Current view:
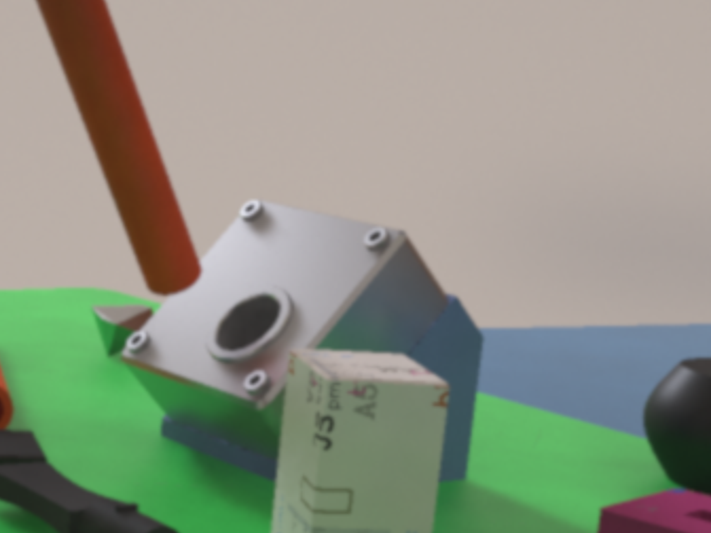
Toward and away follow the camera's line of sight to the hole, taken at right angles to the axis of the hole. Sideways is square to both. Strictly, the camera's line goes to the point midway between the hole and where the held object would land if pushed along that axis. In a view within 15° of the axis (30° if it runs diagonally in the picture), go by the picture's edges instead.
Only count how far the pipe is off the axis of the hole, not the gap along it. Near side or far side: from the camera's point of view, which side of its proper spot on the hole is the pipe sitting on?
Far side

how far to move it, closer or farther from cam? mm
closer, 12.4 mm

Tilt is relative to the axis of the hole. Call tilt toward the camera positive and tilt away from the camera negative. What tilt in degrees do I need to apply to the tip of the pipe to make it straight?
+7°

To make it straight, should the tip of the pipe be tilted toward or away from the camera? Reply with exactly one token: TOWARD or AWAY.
TOWARD

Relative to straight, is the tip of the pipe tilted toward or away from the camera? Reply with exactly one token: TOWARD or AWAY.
AWAY

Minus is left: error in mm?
-7.2 mm

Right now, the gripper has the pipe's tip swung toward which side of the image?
Left
